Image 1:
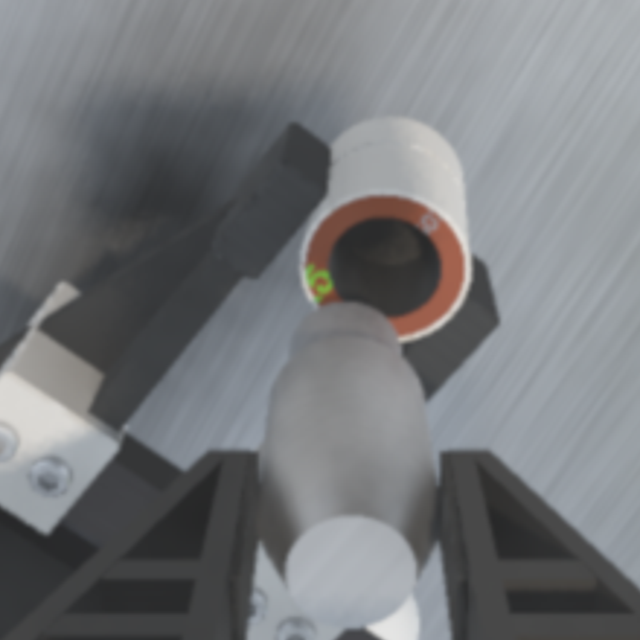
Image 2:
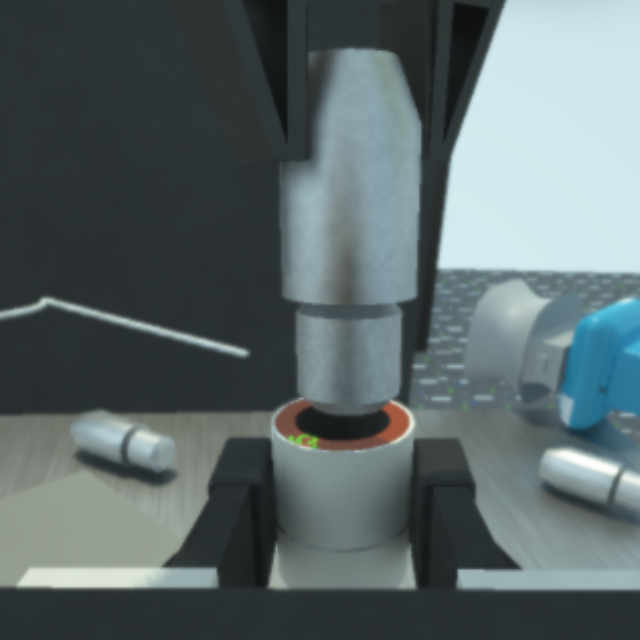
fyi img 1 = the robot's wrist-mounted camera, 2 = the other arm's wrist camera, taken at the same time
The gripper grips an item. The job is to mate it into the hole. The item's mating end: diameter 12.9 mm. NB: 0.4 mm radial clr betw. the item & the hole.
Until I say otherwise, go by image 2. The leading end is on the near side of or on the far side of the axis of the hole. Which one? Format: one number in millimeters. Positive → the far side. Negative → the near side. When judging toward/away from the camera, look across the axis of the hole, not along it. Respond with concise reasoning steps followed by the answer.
Image 2: leading end at [348, 404], hole at [342, 420]
Image 1: leading end at [344, 346], hole at [384, 268]
Let g be the gap along the axis, d the offset away from image 2's camera, and s the offset to the right in image 2
s ≈ 0.8 mm
In image 2 it looks 2.0 mm out along the axis: 0.91 g + 0.42 d = 2.0
In image 1 it looks 9.3 mm out along the axis: 0.47 g - 0.73 d + 0.5 s = 9.3
Solving: g = 6.0 mm, d = -8.3 mm
Answer: -8.3
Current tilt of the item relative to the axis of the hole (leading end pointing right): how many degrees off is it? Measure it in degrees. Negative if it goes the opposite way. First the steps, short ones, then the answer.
Leading end at [348, 404]
30 mm back along its center line: [349, 154]
If it were straight, that would be at [347, 154]
The difference has a component of 2.1 px right
At about 8.93 px/mm, that's 2.1 / 8.93 = 0.2 mm
Its tail end leans asin(0.2 / 30) = 0° that way
Answer: 0
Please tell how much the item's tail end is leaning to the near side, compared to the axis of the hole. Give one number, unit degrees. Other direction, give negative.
-7
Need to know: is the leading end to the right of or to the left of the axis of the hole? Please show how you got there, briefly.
Leading end at [348, 404], hole at [342, 420]
Gap along the axis ≈ 6.0 mm
Pushed straight in, it lands at [348, 446]
Its miss has a component of 6.0 px right
Scale that way ≈ 7.33 px/mm
Offset = 6.0 / 7.33 = 0.8 mm
Answer: Right
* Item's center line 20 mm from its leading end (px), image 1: [347, 439]
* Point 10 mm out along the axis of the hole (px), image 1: [381, 311]
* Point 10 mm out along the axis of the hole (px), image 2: [342, 353]
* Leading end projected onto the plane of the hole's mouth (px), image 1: [348, 319]
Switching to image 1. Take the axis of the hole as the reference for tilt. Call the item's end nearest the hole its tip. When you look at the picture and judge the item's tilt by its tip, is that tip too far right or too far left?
The tip is too far left.
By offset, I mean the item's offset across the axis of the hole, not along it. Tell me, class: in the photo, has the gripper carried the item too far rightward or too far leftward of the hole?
It has carried it too far leftward.
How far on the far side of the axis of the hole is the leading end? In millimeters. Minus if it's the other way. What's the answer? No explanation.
+7.4
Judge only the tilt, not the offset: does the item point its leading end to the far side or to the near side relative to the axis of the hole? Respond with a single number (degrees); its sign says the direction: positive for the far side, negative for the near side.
+6
